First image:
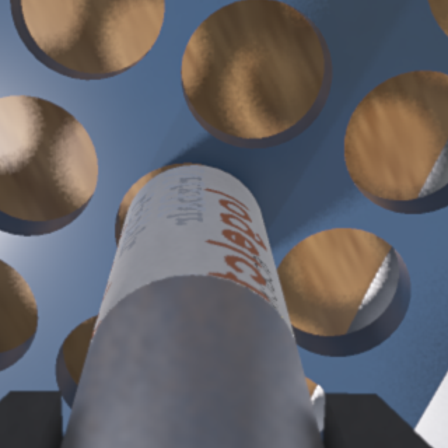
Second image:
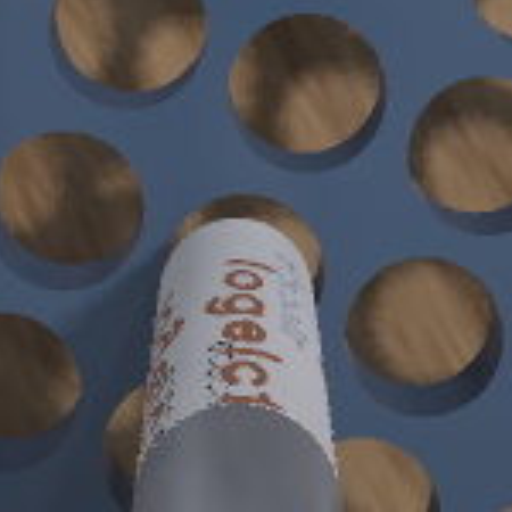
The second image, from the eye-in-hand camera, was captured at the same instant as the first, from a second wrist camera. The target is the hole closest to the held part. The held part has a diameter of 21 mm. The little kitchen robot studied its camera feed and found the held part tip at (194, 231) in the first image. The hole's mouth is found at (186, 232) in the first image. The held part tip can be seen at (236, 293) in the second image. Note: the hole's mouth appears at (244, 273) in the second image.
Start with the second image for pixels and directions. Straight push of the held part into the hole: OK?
Not yet. Move the held part 1.2 mm to the right and 1.3 mm toward the viewer. Then push it straight in.
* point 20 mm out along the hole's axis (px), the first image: (184, 288)
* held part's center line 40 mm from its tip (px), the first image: (193, 380)
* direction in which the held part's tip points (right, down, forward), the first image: [0.01, -0.24, 0.97]
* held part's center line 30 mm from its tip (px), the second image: (237, 446)
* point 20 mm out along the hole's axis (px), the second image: (246, 362)
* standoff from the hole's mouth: 2.7 mm
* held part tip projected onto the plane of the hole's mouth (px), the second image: (236, 283)
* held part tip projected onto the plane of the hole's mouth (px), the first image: (194, 225)
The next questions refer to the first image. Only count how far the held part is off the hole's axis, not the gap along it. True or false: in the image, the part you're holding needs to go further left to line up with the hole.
True
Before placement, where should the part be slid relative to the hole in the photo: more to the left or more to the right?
It should be slid more to the left.
